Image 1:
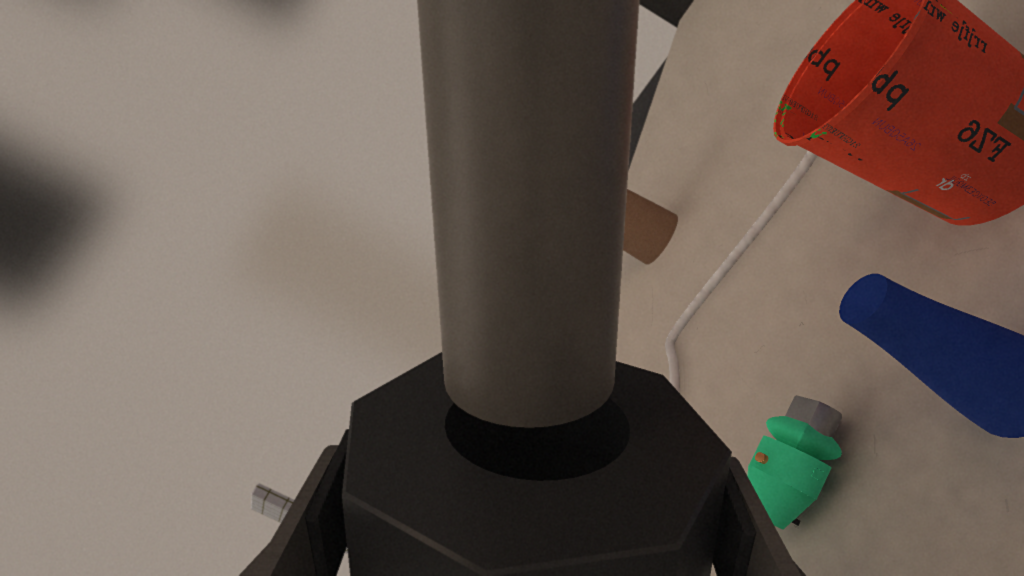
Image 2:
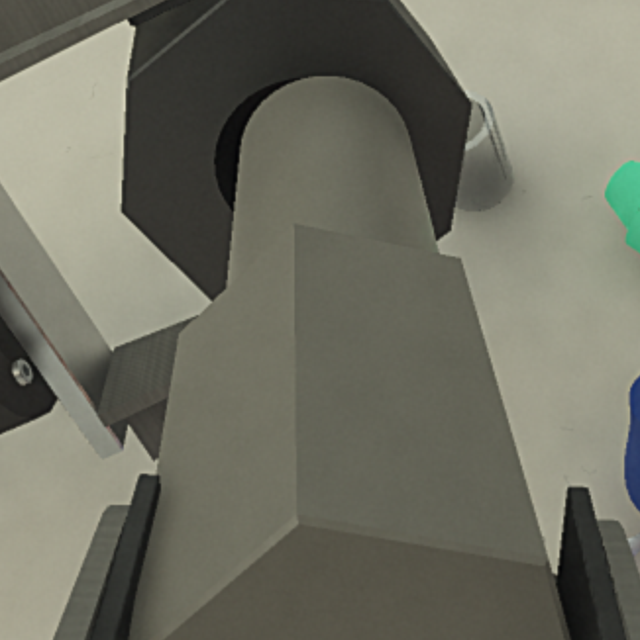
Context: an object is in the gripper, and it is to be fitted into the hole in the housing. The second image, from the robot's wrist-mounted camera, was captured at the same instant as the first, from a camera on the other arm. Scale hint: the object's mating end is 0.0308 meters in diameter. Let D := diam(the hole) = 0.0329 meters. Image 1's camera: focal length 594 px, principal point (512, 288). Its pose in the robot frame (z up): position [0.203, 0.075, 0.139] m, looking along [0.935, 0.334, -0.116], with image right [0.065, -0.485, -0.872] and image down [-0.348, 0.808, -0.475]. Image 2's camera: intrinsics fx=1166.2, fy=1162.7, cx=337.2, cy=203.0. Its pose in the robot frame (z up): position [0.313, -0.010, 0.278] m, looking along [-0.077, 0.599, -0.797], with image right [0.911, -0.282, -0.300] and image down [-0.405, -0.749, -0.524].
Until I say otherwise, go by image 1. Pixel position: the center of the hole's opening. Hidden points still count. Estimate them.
(536, 420)
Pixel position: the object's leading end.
(529, 375)
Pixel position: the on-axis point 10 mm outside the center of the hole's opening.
(538, 371)
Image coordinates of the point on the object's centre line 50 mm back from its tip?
(528, 87)
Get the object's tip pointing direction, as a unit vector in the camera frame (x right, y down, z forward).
[0.01, 0.91, 0.41]
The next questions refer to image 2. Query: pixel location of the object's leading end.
(325, 157)
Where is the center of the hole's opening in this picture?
(303, 162)
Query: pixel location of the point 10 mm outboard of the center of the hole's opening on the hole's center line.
(307, 183)
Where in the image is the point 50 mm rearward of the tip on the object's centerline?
(336, 292)
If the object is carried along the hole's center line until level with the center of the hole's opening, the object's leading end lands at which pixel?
(322, 143)
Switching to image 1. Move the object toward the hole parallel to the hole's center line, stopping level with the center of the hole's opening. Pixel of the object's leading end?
(528, 406)
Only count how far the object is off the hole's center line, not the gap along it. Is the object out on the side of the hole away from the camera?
Yes
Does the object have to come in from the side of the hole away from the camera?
Yes
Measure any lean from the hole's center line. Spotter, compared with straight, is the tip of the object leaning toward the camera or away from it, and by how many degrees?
Away from the camera, 4°
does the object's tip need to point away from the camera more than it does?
no
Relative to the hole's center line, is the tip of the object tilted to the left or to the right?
right
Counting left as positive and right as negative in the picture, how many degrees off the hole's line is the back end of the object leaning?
2°
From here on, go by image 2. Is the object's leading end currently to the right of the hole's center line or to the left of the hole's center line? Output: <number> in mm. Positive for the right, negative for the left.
4
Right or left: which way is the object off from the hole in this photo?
It's off to the right.
